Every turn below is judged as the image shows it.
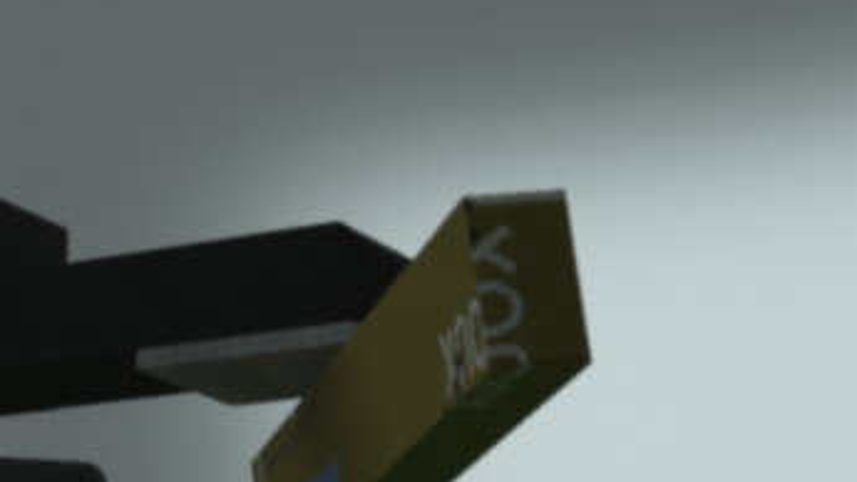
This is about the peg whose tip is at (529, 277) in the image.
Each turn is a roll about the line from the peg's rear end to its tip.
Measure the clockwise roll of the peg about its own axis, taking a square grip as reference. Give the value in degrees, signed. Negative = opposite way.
-8
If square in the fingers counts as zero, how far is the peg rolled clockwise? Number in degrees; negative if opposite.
-8
